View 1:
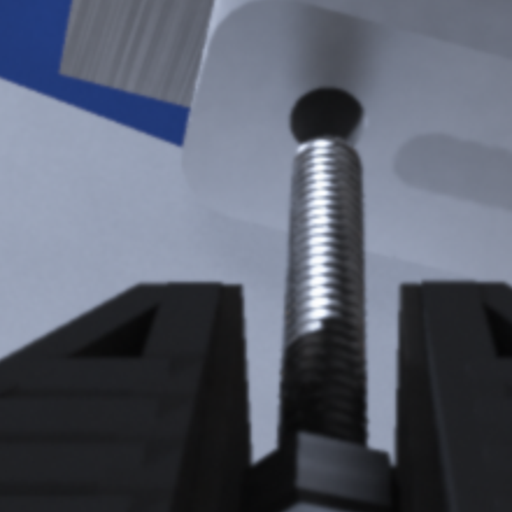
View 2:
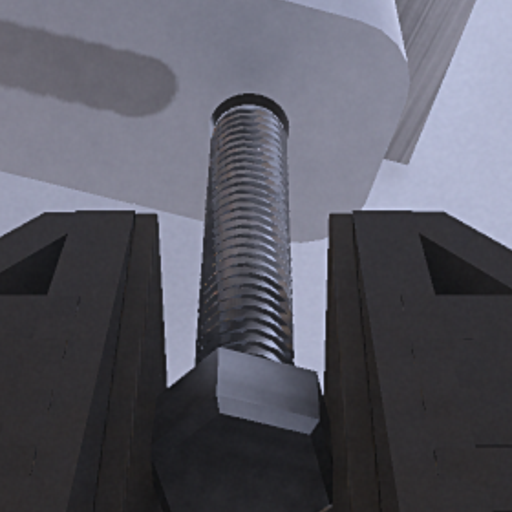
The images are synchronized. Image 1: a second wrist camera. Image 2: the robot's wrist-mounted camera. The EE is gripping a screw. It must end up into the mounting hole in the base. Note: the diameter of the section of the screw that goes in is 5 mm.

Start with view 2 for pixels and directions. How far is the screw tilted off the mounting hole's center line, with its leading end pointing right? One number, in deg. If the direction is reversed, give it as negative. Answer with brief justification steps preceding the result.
Leading end at (248, 137)
30 mm back along its center line: (243, 423)
If it were straight, that would be at (243, 455)
The difference has a component of 0.1 px left
At about 21.73 px/mm, that's 0.1 / 21.73 = 0.0 mm
Its back end leans asin(0.0 / 30) = 0° that way
Answer: 0

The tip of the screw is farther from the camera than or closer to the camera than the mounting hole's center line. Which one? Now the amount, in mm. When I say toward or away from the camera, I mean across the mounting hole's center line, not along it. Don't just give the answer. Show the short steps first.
View 2: leading end at (248, 137), mounting hole at (249, 129)
View 1: leading end at (327, 164), mounting hole at (327, 121)
Let g be the gap along the axis, d the offset away from view 2's camera, and s the offset to the right in view 2
s ≈ 0.0 mm
In view 2 it looks 0.5 mm out along the axis: 0.49 g + 0.87 d = 0.5
In view 1 it looks 2.9 mm out along the axis: 0.46 g - 0.89 d = 2.9
Solving: g = 3.5 mm, d = -1.4 mm
Answer: Closer, 1.4 mm

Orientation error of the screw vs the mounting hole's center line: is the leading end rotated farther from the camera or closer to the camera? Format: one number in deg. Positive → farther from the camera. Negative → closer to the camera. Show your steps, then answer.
If it were straight, the screw would be seen about 29° from end-on
It's seen about 26° from end-on
Its back end leans 29 - 26 = 3° closer to the camera, so its leading end points farther from the camera
Answer: 3
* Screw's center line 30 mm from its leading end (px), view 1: (321, 490)
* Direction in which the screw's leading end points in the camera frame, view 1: [0.03, -0.62, 0.78]
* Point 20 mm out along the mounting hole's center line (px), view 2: (246, 303)
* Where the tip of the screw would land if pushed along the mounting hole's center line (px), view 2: (249, 110)
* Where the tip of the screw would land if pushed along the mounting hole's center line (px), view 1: (327, 139)
